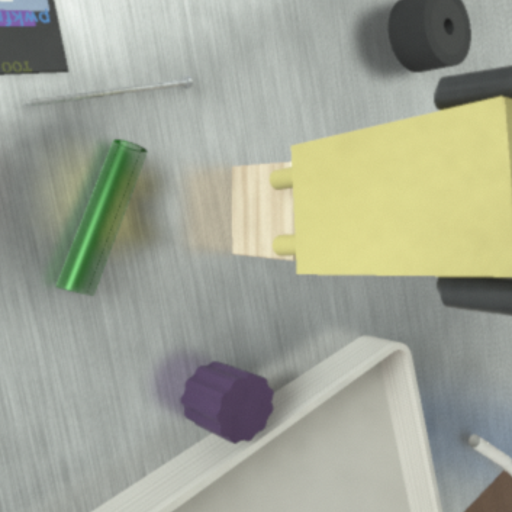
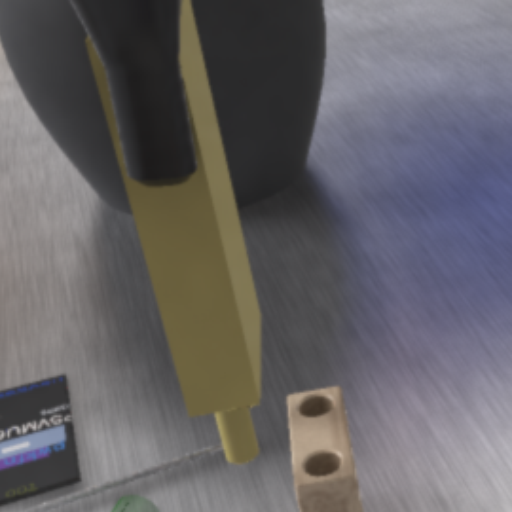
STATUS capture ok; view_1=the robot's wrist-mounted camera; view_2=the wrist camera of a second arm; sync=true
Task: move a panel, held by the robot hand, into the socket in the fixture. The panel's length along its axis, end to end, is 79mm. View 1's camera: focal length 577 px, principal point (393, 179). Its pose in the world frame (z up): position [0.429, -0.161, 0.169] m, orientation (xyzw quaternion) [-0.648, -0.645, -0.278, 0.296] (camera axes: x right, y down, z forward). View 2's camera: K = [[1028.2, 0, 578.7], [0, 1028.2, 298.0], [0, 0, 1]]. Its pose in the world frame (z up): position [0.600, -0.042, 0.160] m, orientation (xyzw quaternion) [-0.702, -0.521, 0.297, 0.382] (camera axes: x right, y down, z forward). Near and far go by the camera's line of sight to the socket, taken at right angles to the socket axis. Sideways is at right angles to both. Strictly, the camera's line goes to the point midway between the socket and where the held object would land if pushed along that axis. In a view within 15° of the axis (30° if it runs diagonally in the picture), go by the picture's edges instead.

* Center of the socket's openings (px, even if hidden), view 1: (305, 210)
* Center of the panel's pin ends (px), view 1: (278, 212)
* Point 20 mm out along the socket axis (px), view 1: (351, 211)
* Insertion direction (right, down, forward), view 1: [-0.74, 0.03, 0.67]
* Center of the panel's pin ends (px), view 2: (244, 429)
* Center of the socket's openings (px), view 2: (319, 432)
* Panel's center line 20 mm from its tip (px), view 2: (221, 338)
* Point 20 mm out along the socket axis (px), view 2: (302, 348)
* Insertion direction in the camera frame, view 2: [0.02, 0.85, 0.53]
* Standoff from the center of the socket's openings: 4.2 mm
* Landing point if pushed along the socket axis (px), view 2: (248, 446)
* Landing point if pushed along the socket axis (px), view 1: (269, 212)

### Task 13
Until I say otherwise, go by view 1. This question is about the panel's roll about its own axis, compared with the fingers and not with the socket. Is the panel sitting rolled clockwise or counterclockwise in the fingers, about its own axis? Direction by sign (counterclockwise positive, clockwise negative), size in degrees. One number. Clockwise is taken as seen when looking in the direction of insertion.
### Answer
-1

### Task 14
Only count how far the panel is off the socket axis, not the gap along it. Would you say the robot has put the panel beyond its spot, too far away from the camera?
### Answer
No

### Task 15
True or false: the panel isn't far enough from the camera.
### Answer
True

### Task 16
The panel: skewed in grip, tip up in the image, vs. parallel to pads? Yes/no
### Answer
No

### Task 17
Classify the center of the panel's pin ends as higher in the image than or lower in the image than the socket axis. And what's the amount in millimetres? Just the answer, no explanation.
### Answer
0.7 mm lower

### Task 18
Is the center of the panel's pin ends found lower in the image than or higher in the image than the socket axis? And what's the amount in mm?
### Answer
0.7 mm lower

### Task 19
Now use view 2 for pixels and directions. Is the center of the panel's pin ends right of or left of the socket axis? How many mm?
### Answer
13.3 mm left

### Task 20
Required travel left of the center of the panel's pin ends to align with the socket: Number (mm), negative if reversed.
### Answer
-13.3
